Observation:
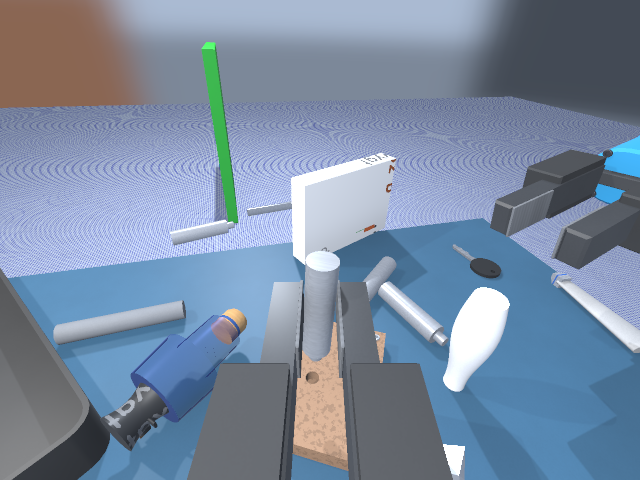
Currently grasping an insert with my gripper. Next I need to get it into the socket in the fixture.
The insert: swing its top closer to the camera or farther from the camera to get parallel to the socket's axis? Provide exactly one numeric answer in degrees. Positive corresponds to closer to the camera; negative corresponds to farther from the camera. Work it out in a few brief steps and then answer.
If it were straight, the insert would be seen about 36° from end-on
It's seen about 38° from end-on
Its top leans 38 - 36 = 2° farther from the camera, so its tip points closer to the camera
Final answer: 2
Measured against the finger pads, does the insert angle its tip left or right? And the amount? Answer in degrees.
Left, 3°
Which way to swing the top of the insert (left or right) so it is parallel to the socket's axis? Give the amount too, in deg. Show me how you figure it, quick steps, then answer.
Tip at (315, 355)
50 mm back along its center line: (321, 278)
If it were straight, that would be at (318, 280)
The difference has a component of 3.6 px right
At about 2.41 px/mm, that's 3.6 / 2.41 = 1.5 mm
Its top leans asin(1.5 / 50) = 2° that way, so its tip points left
Final answer: Left, 2°
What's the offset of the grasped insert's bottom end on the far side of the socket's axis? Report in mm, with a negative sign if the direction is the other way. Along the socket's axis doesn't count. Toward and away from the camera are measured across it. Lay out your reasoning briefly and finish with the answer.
Tip at (315, 355), socket at (312, 377)
Gap along the axis ≈ 28.2 mm
Pushed straight in, it lands at (314, 388)
Its miss has a component of 10.6 px closer to the camera
Scale that way ≈ 1.66 px/mm
Offset = 10.6 / 1.66 = 6.4 mm
Final answer: -6.4
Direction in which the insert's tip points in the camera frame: [-0.06, 0.84, 0.53]
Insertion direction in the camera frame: [-0.03, 0.83, 0.55]
